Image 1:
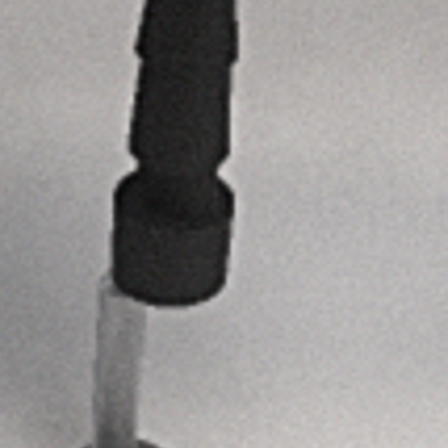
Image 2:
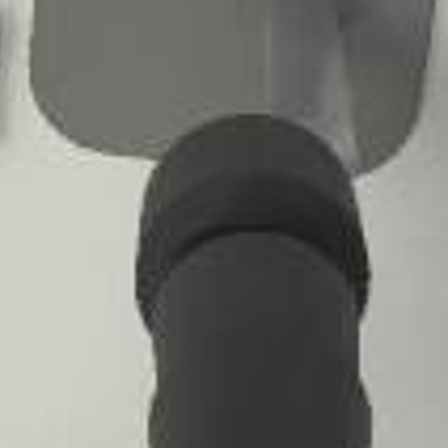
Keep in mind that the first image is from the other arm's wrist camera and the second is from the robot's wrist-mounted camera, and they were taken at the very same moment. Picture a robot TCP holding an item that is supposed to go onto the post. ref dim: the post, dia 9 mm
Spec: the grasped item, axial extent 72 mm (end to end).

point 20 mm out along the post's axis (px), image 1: (131, 181)
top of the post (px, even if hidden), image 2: (312, 168)
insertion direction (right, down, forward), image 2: [-0.01, -0.27, 0.96]
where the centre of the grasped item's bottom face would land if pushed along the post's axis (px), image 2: (249, 214)
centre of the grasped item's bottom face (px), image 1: (168, 273)
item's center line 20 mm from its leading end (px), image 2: (253, 298)
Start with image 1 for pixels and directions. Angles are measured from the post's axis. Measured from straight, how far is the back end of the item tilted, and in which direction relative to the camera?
2°, away from the camera
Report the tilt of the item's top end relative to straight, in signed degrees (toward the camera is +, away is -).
-2°
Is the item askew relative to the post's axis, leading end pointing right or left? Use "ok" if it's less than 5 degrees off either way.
ok
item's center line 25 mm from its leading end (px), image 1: (178, 153)
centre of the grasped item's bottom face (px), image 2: (249, 215)
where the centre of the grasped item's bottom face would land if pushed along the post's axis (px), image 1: (167, 276)
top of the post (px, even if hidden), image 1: (125, 273)
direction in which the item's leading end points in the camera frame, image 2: [-0.04, -0.29, 0.95]
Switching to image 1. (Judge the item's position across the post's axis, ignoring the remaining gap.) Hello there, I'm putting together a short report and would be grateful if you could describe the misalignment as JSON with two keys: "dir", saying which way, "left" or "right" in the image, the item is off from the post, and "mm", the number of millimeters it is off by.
{"dir": "right", "mm": 8}
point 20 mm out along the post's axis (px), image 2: (318, 240)
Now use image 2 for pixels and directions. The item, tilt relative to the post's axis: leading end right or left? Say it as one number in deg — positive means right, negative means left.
-2
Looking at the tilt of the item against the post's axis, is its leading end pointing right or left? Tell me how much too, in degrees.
2 degrees left
